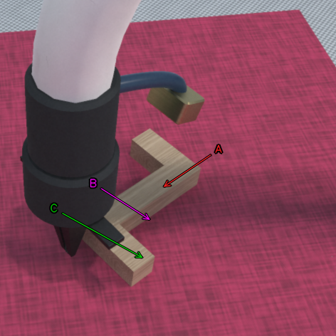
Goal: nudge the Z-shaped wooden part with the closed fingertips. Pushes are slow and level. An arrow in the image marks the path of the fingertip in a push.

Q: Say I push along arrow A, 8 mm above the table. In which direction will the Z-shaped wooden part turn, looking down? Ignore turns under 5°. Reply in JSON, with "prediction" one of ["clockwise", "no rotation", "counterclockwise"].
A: {"prediction": "no rotation"}

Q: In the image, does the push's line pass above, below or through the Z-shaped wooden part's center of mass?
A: Through it

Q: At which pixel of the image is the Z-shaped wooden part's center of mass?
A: (141, 201)

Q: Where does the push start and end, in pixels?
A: From (210, 154) to (164, 186)
